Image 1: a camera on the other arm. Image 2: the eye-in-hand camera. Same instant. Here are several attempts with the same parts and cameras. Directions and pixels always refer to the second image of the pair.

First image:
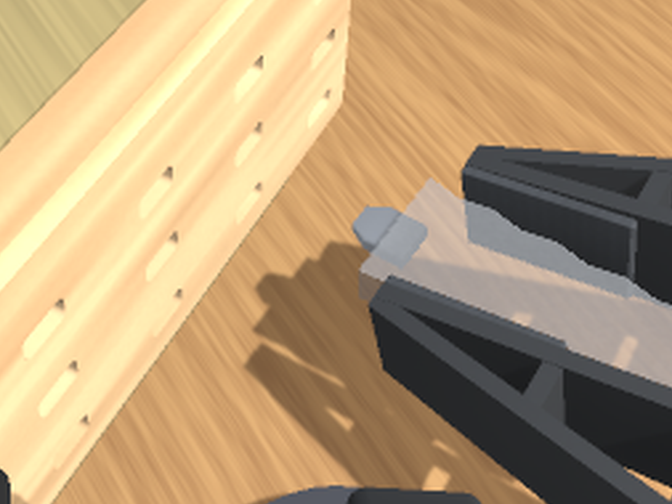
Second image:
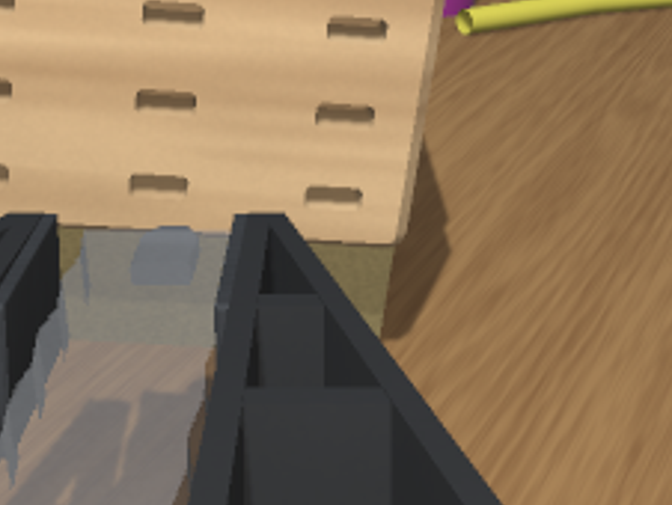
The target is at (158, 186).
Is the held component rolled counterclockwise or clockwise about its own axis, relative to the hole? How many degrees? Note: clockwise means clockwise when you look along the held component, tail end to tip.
9° counterclockwise

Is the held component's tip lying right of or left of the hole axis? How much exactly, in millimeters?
2.2 mm right

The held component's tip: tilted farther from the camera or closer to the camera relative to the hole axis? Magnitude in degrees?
0°
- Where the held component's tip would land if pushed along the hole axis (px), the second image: (178, 164)
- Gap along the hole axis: 15.4 mm

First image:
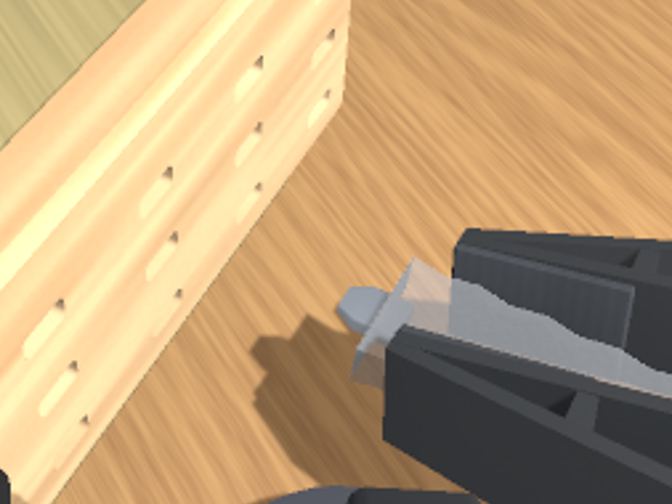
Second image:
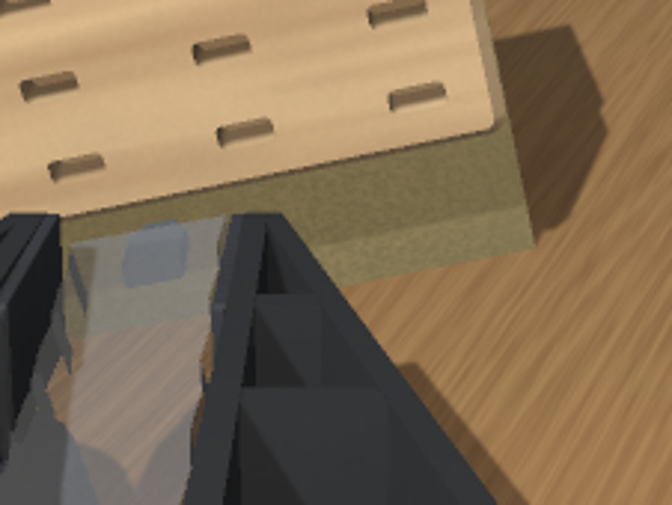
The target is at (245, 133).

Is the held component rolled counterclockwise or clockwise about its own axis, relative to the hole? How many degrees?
1° clockwise

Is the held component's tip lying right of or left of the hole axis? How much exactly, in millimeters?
7.4 mm left

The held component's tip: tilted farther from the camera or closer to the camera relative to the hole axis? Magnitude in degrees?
3° closer
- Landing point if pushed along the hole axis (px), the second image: (180, 150)
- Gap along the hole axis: 18.3 mm
